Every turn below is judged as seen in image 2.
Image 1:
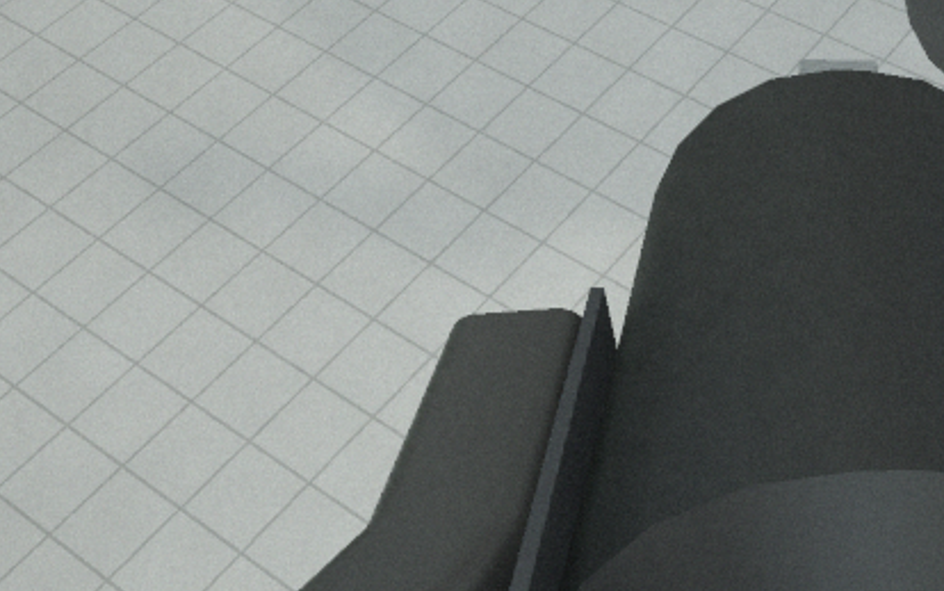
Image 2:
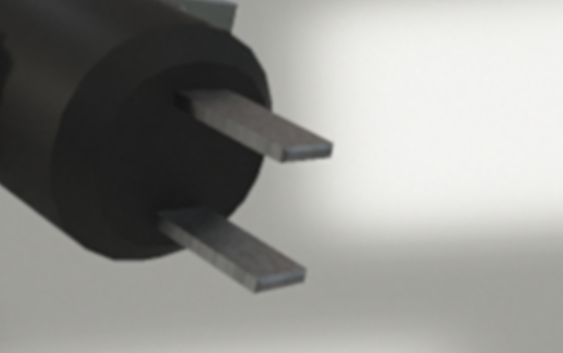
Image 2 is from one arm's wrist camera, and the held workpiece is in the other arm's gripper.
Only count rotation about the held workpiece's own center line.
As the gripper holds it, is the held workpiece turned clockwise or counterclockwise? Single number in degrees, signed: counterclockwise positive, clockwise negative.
5
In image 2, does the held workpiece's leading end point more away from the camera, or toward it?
toward
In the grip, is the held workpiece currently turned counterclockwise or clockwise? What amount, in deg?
counterclockwise, 5°
